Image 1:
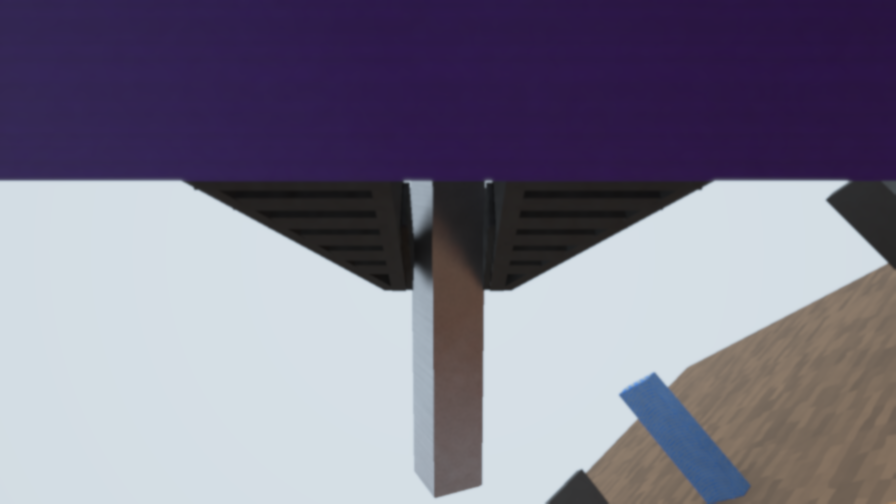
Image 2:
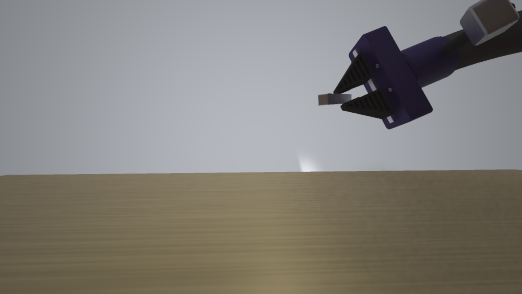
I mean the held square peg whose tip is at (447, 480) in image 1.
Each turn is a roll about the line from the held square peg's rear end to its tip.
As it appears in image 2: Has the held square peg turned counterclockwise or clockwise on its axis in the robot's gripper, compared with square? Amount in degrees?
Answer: clockwise, 25 degrees
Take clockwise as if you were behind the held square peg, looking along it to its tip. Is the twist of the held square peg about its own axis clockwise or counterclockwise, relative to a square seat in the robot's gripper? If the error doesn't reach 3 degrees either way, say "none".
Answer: counterclockwise
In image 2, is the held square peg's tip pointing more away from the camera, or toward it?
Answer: toward
